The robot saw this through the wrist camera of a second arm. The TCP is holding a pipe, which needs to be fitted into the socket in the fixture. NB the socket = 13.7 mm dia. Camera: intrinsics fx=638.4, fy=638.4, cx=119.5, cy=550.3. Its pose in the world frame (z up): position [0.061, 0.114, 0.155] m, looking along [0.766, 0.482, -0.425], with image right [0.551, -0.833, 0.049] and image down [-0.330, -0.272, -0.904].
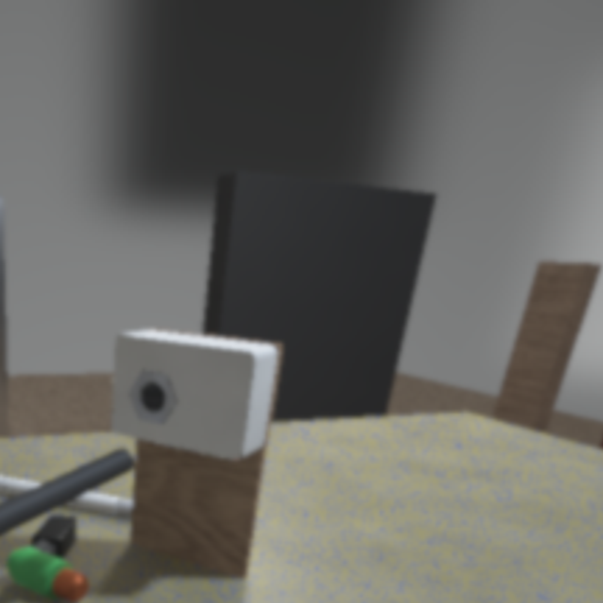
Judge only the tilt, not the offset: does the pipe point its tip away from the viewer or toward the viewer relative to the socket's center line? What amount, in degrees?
11° toward
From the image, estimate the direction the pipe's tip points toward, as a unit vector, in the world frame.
[0.98, -0.14, 0.13]
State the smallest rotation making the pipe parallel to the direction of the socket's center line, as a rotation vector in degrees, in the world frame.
[0, 8, 8]
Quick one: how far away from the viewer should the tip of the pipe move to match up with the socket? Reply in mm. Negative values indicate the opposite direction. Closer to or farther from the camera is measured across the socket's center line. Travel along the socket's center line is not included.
-10.6
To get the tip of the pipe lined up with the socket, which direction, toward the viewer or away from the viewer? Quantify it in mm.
10.6 mm toward
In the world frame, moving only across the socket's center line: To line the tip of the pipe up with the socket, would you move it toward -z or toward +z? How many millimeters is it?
25.4 mm +z
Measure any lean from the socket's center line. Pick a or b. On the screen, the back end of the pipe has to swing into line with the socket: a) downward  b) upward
b
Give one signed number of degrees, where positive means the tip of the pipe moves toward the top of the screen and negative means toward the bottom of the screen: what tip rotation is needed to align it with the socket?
-3
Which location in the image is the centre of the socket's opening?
x=151, y=397
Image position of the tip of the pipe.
x=124, y=460
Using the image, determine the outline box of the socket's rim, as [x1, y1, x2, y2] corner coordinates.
[139, 383, 164, 412]
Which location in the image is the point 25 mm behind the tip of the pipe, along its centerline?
x=86, y=478
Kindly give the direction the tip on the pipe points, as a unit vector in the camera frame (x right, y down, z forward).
[0.66, -0.40, 0.63]
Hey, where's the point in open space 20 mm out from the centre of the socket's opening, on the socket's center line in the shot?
x=129, y=404
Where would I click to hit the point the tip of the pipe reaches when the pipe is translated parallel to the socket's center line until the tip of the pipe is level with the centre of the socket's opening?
x=149, y=449
